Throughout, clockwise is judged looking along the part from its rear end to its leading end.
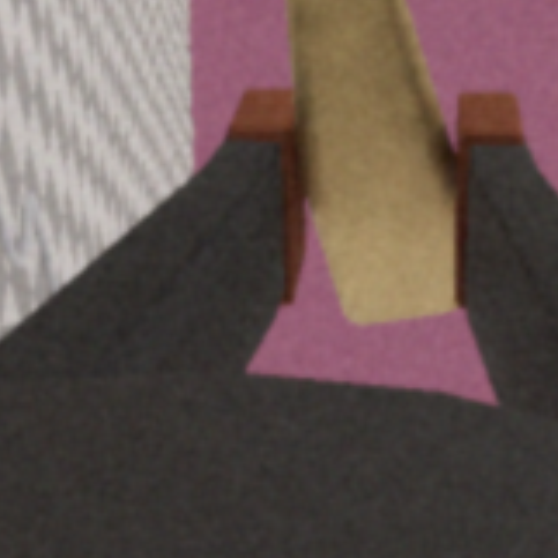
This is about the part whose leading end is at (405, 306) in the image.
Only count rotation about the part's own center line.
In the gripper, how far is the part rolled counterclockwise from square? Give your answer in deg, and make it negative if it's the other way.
9

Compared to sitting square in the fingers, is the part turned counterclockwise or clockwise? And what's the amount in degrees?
9° counterclockwise
